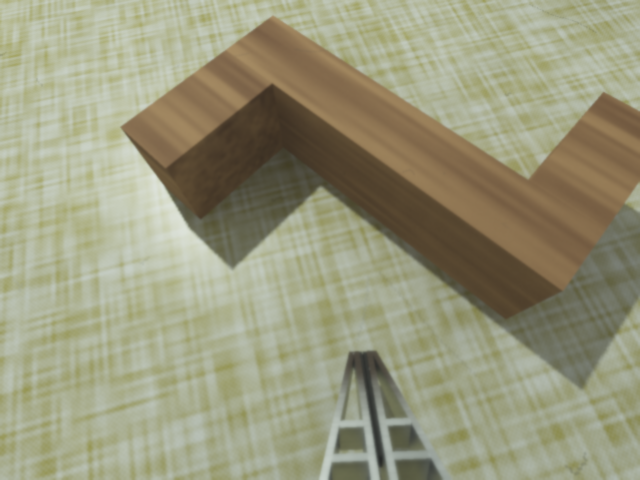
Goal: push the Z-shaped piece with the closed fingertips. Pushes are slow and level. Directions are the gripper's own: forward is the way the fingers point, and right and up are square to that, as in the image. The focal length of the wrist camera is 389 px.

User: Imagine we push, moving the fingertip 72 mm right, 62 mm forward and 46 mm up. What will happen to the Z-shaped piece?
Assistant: It slides, and turns counterclockwise by about 45° (seen from above).
